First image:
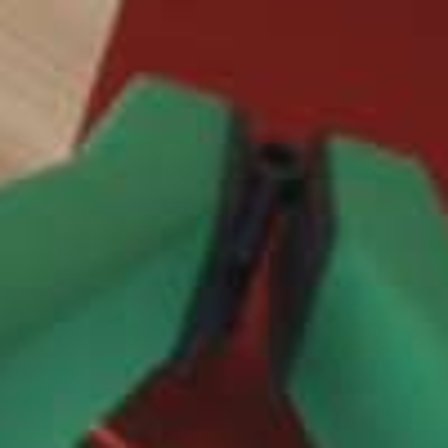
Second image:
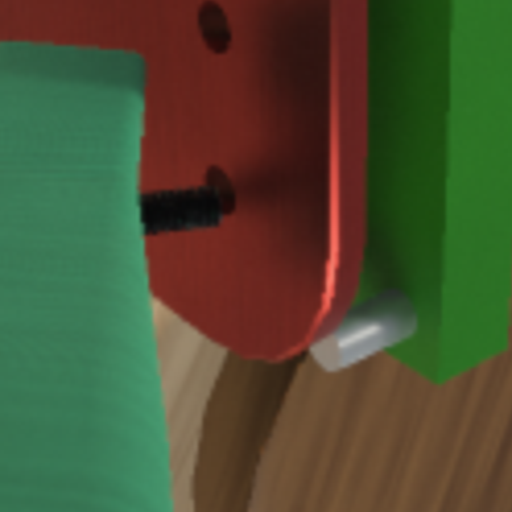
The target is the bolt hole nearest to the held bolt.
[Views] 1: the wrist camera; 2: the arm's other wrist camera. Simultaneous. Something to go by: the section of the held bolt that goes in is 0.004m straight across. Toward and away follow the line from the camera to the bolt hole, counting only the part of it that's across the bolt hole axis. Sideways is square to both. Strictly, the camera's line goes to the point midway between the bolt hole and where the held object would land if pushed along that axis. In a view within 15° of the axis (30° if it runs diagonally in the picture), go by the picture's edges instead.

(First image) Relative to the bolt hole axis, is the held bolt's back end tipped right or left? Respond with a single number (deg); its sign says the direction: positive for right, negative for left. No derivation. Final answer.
+8.1

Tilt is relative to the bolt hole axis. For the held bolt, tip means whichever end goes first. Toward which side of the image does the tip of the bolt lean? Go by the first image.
Left

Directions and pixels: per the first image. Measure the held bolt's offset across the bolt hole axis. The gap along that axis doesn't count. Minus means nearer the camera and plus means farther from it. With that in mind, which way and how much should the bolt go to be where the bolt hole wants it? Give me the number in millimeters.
+1.7 mm

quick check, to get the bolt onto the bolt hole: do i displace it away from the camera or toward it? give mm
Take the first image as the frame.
away from the camera, 1.7 mm

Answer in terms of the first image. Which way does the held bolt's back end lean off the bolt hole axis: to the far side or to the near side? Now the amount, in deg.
far side, 10.4°

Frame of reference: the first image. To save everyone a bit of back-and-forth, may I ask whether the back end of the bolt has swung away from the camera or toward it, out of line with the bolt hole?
Away
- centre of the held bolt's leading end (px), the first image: (214, 325)
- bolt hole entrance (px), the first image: (218, 321)
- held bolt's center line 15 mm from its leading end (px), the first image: (257, 210)
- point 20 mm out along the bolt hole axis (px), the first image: (240, 189)
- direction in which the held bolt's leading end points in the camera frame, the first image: [-0.27, 0.79, 0.55]
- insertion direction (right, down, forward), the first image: [-0.12, 0.71, 0.69]
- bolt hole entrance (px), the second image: (219, 190)
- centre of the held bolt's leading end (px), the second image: (214, 206)
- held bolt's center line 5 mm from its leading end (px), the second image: (163, 211)
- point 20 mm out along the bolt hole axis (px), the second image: (27, 256)
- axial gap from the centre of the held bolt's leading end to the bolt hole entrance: 1.8 mm
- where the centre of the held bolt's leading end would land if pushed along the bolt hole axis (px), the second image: (230, 200)
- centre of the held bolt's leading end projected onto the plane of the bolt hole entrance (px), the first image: (212, 335)
